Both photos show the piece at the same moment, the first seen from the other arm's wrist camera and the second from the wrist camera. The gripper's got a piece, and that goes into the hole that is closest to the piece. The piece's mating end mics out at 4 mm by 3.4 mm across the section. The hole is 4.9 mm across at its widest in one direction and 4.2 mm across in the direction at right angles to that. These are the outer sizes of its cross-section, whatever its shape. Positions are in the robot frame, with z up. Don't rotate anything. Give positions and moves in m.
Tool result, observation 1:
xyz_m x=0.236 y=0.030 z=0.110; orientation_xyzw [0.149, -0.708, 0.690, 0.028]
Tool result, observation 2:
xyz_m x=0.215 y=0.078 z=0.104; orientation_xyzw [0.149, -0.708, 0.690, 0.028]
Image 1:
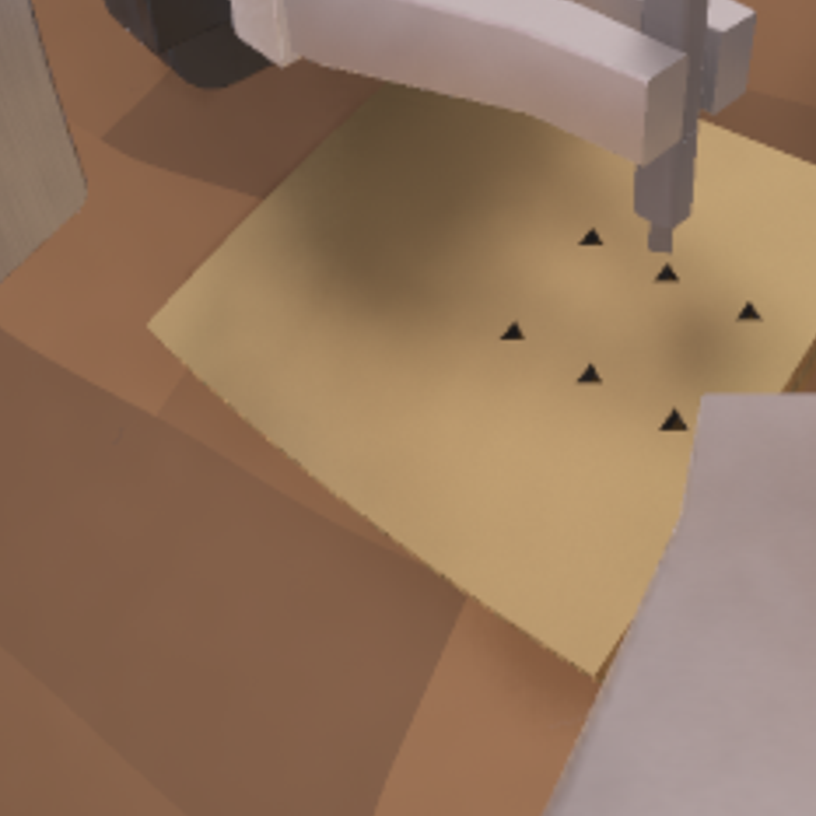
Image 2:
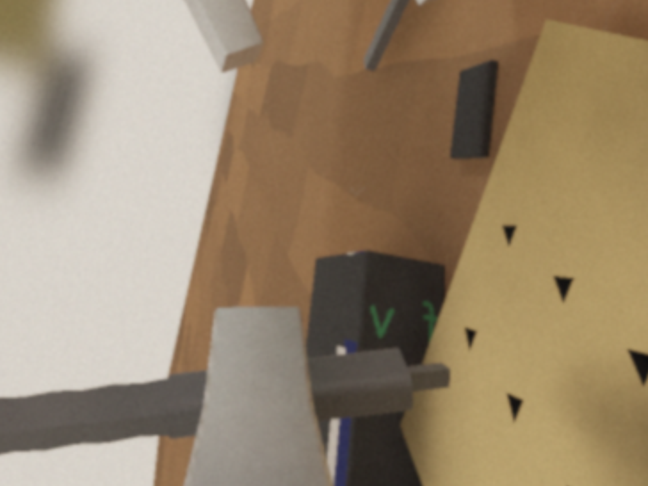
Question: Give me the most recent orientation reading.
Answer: [0.149, -0.708, 0.690, 0.028]
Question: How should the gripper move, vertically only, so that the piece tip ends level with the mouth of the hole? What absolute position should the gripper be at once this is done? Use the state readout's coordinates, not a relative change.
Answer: x=0.215 y=0.078 z=0.092
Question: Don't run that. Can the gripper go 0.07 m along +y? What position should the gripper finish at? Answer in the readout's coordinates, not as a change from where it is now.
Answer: x=0.215 y=0.148 z=0.104
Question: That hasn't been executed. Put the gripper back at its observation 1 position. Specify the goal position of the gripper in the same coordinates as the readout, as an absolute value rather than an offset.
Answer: x=0.236 y=0.030 z=0.110
